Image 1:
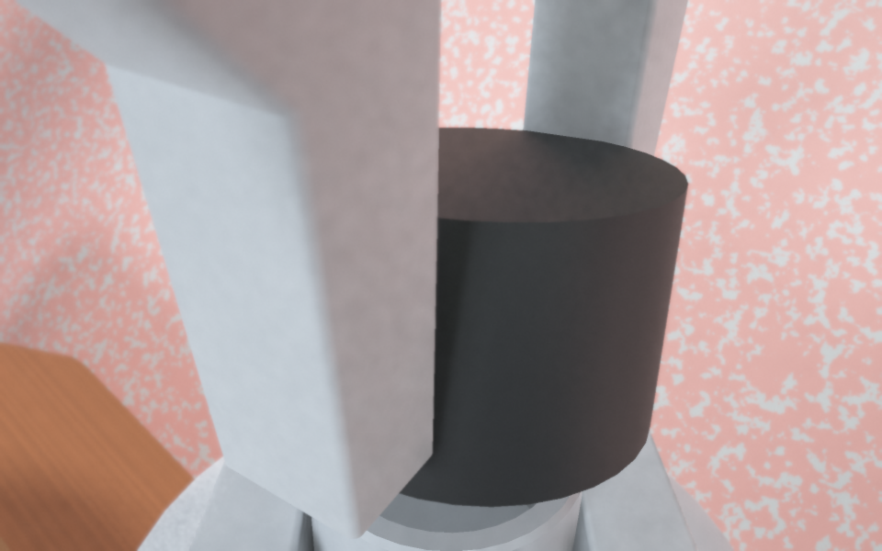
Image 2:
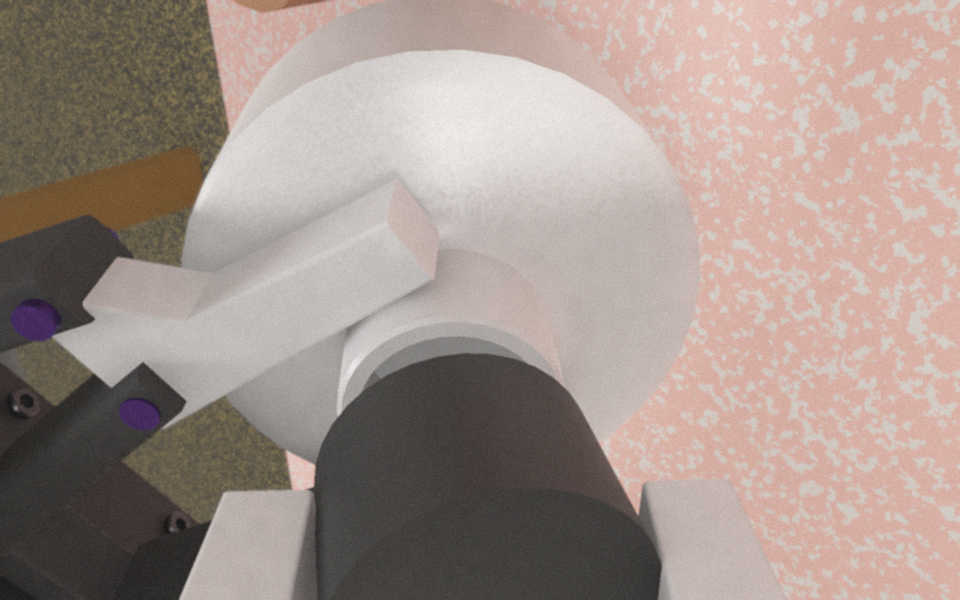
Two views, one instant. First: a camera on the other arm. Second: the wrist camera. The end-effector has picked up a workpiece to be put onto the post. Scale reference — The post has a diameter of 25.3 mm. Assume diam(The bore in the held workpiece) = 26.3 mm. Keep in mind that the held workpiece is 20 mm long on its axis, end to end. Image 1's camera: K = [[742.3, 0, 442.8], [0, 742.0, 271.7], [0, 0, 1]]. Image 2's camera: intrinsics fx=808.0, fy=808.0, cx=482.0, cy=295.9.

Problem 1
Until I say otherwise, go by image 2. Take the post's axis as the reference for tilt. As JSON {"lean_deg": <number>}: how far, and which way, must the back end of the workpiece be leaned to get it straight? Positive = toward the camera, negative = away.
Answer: {"lean_deg": -4}

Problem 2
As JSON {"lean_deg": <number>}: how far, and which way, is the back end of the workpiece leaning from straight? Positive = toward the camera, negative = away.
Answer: {"lean_deg": 4}

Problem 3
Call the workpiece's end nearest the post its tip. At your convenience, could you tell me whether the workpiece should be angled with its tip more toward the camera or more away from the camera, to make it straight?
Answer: Toward

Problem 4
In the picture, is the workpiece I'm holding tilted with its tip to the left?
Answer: Yes

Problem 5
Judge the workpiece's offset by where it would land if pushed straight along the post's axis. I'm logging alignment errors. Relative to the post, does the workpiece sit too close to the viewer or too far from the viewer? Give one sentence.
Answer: It sits too far from the viewer.

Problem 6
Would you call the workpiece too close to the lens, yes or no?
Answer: No

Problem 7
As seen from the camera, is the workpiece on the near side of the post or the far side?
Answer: far
